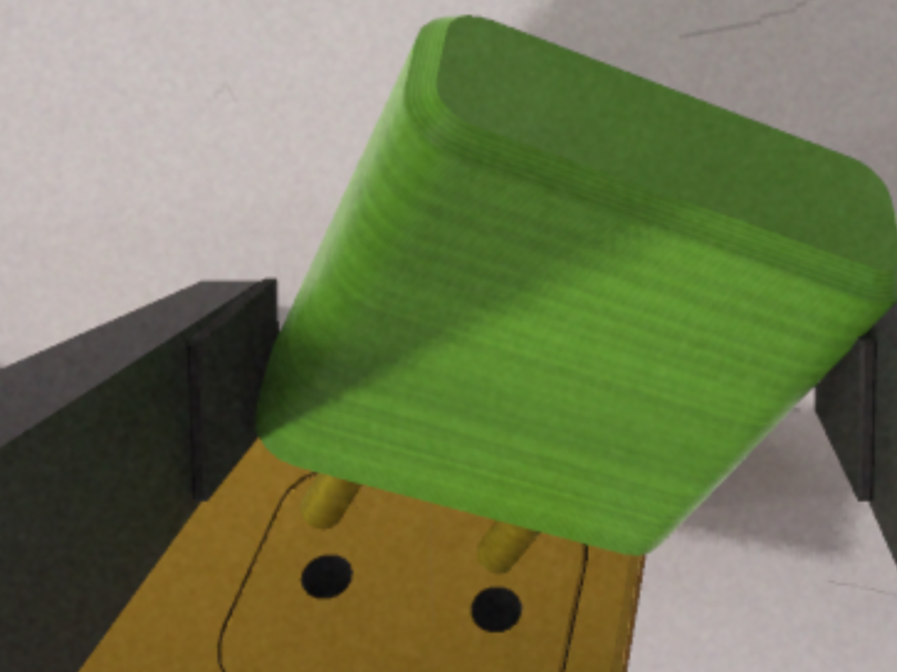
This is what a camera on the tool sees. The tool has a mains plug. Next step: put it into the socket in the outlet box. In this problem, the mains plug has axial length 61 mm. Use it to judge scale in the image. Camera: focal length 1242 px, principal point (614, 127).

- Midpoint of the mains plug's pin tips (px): (409, 534)
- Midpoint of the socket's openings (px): (411, 592)
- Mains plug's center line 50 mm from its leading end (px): (615, 237)
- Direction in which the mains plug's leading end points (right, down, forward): [-0.43, 0.67, 0.61]
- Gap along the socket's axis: 10.5 mm
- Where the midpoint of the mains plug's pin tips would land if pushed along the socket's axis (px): (411, 592)

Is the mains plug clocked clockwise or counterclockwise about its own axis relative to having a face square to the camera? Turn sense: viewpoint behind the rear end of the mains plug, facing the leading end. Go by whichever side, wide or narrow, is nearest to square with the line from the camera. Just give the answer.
Counterclockwise

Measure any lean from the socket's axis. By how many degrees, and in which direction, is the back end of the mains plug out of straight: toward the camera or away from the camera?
8°, toward the camera

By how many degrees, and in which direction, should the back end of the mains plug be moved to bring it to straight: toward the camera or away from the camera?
8°, away from the camera

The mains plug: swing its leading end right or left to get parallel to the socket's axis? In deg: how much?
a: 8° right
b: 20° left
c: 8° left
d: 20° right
d

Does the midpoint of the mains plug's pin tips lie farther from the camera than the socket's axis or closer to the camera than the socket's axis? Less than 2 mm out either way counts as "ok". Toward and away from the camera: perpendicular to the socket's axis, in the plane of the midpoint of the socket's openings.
ok

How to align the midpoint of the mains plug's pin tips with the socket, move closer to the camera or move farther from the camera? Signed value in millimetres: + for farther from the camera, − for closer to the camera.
0.0

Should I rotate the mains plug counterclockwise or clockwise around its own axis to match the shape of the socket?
Clockwise

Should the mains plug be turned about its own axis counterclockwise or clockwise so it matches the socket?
Clockwise
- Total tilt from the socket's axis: 22°
